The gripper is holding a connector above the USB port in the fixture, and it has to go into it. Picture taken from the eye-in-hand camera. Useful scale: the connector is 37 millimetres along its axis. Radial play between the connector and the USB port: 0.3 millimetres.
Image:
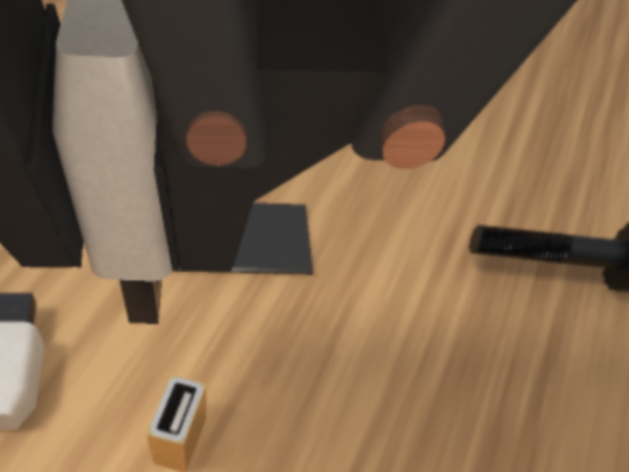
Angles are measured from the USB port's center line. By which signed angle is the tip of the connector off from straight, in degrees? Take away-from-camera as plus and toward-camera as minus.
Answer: +1.9°
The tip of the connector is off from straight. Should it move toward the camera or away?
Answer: toward
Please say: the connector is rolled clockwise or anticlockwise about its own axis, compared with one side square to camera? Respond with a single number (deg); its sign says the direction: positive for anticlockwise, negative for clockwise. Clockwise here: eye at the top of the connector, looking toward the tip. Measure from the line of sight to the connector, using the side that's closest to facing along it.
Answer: -11.4
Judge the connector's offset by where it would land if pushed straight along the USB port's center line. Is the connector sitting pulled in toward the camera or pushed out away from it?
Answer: Pulled in toward the camera, 1 mm.
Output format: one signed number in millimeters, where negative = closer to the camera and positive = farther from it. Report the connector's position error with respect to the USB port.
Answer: -1
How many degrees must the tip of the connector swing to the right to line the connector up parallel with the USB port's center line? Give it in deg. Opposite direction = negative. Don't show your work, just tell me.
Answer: -0.5
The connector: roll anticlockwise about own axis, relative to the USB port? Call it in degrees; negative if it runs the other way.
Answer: +16.1
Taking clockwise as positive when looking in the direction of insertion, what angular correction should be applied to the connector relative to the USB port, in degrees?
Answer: 16.1°
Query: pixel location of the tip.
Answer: (146, 293)
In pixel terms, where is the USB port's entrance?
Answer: (176, 408)
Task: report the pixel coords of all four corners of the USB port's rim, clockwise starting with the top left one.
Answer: (175, 381), (197, 387), (178, 436), (155, 429)
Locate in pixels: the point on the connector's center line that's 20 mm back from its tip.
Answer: (128, 177)
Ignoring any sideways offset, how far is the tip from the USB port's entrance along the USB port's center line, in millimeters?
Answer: 36 mm
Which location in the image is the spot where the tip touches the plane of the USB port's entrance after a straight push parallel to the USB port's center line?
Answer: (164, 413)
